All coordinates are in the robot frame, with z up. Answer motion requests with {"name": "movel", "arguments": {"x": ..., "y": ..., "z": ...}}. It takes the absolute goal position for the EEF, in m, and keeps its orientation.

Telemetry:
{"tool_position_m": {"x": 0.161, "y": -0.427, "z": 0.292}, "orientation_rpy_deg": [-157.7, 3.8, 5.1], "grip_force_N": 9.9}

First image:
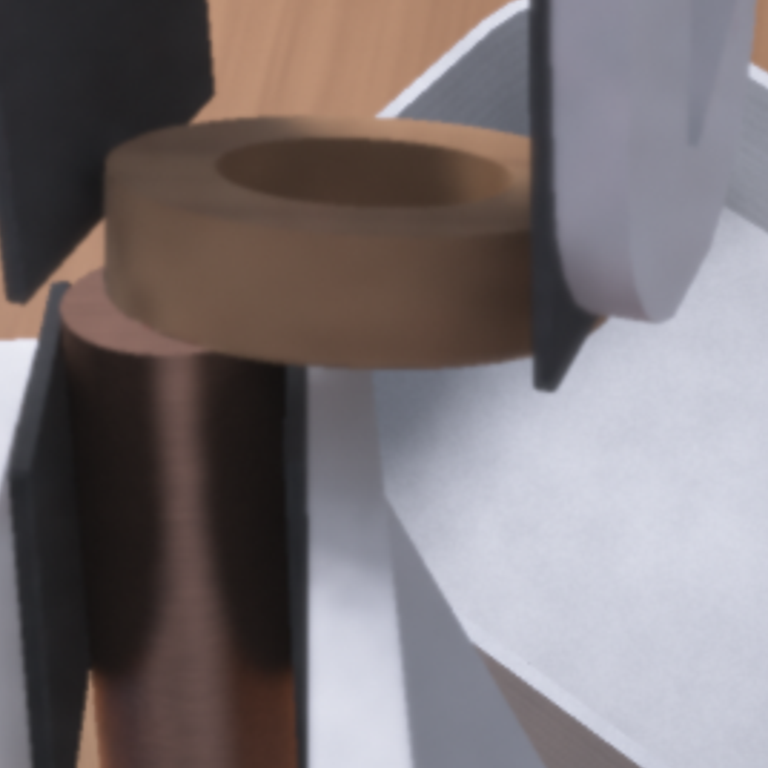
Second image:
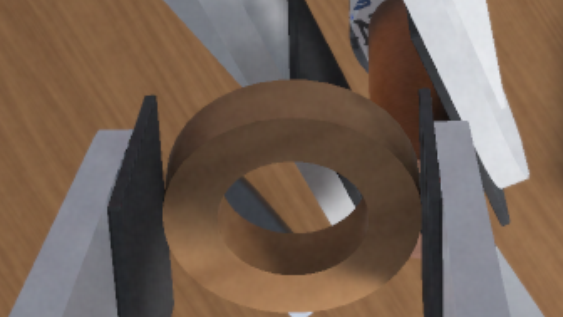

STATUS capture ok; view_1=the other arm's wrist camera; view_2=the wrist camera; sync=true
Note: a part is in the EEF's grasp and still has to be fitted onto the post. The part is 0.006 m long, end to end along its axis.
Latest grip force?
9.9 N
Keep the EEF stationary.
{"name": "movel", "arguments": {"x": 0.161, "y": -0.427, "z": 0.292}}
